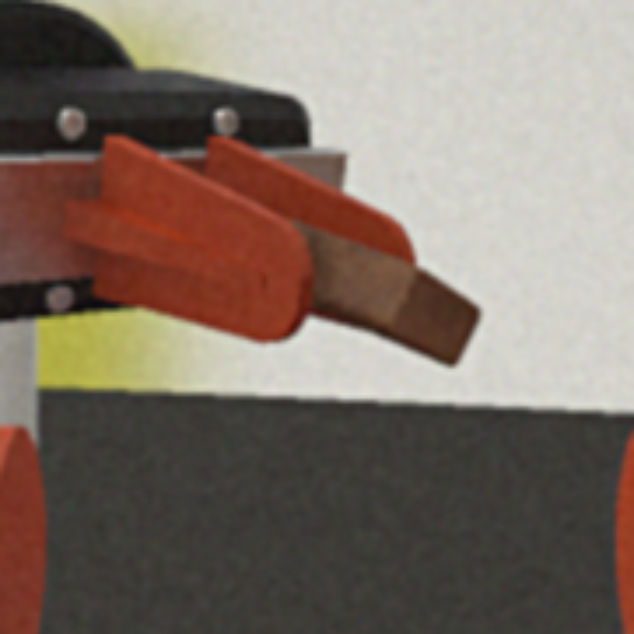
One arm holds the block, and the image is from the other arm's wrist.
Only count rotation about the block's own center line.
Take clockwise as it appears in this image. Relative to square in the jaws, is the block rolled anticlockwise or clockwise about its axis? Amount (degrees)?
27° clockwise
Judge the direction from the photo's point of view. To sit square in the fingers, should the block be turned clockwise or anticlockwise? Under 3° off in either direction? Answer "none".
Anticlockwise
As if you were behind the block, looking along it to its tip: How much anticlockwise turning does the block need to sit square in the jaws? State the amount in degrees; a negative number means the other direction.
-27
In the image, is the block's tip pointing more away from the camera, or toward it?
Toward
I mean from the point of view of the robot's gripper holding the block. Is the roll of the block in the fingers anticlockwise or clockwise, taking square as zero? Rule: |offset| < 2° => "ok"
Anticlockwise
